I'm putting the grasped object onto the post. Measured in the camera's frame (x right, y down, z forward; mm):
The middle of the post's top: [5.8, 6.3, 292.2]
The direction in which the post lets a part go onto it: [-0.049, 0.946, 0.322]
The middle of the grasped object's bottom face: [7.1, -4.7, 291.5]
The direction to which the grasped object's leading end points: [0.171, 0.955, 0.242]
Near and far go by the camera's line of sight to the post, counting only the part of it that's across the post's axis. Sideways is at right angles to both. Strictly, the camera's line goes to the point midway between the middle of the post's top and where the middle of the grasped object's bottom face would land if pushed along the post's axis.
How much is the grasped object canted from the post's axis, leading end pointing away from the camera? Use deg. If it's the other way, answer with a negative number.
-4
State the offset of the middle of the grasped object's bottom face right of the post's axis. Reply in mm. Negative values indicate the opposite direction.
0.7
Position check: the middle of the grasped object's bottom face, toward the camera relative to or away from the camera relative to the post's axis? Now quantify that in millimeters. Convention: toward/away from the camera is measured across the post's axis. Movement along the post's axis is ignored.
away, 3.0 mm
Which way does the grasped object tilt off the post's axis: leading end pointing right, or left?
right
